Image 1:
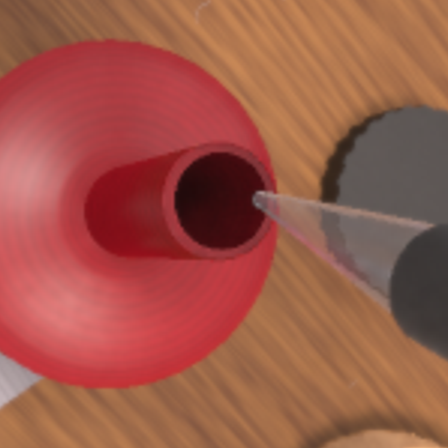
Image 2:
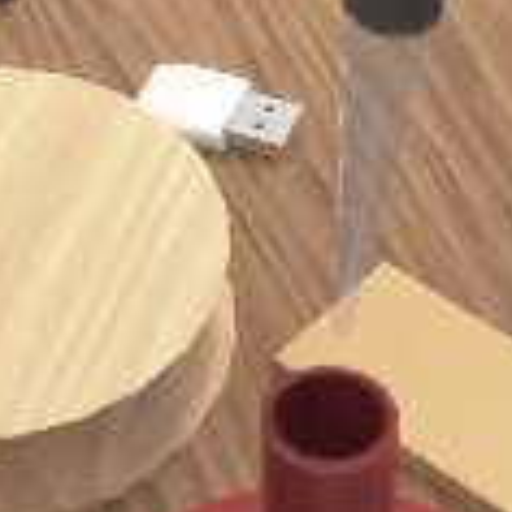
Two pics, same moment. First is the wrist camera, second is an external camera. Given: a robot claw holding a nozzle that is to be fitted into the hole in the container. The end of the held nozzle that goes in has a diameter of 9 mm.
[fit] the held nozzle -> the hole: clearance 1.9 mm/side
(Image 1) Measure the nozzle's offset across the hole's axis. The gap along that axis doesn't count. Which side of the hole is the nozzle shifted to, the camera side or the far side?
The camera side, 0.9 mm.
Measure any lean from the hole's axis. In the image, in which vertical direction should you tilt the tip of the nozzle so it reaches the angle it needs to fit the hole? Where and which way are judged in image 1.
Down
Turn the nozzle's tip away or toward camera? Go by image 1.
toward
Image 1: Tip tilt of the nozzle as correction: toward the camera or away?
As correction, the tip should be tilted 4° toward the camera.
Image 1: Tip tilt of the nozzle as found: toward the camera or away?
As found, the tip is tilted 4° away from the camera.
